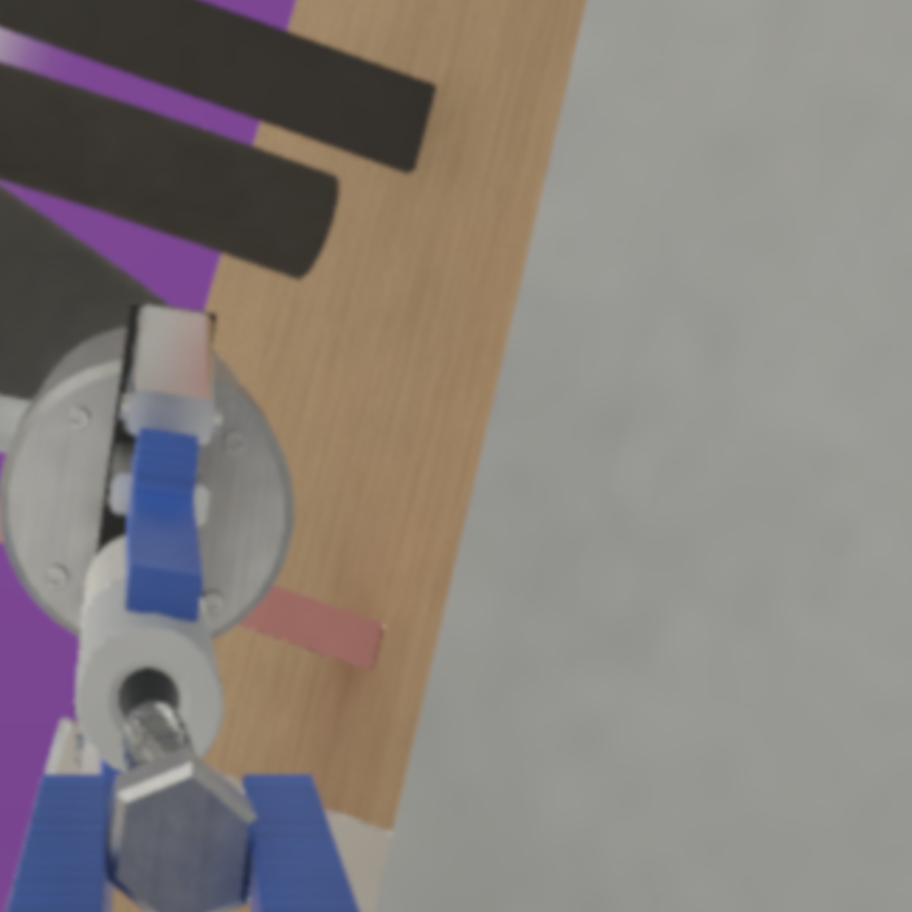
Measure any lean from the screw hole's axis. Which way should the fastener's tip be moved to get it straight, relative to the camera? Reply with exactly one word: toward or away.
toward

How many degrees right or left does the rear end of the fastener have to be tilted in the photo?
2° left.

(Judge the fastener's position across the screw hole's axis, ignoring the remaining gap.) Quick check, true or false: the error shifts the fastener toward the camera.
True
